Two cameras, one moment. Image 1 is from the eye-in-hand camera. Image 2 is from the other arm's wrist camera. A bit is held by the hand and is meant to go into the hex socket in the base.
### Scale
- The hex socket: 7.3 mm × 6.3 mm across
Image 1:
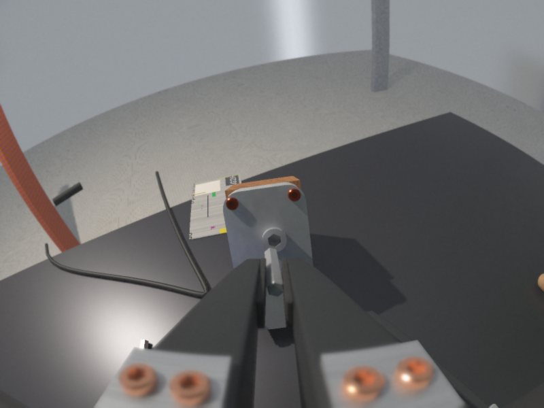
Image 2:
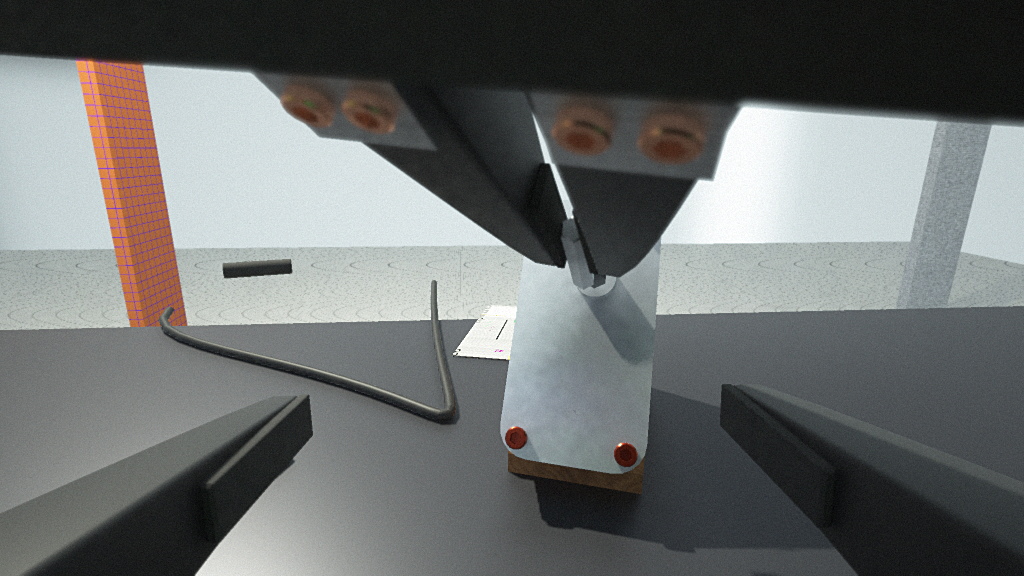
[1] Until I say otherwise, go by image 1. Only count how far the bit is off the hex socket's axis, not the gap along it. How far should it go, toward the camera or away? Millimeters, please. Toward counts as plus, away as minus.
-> +3.7 mm
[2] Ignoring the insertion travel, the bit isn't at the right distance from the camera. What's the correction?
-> Bring it closer to the camera.
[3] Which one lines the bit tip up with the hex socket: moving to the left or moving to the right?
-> Right
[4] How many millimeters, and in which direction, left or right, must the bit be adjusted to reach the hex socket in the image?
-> 2.2 mm, right
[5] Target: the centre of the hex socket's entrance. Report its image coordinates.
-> [274, 240]
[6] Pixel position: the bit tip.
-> [271, 253]
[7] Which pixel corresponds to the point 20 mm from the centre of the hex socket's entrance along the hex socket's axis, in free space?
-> [275, 254]
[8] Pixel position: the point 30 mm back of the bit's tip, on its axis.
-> [274, 280]
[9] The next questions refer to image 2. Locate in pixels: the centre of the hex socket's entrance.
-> [595, 277]
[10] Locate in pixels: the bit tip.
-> [583, 279]
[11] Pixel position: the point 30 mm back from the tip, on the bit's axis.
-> [576, 241]
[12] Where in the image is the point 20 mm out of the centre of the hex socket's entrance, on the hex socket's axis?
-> [590, 254]
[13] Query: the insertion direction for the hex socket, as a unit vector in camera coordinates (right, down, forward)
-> [0.22, 0.28, 0.94]
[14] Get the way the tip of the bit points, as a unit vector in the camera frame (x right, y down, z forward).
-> [0.19, 0.27, 0.94]
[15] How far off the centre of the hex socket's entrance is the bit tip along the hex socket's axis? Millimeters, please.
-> 8.5 mm
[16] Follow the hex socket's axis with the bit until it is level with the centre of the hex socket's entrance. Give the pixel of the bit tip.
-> [586, 287]
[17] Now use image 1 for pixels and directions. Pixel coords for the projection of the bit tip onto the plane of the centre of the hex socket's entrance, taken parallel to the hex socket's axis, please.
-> [270, 247]
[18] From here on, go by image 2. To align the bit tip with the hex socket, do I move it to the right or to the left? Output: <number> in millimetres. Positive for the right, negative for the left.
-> 3.4
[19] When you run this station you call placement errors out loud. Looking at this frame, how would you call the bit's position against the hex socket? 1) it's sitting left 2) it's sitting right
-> 1
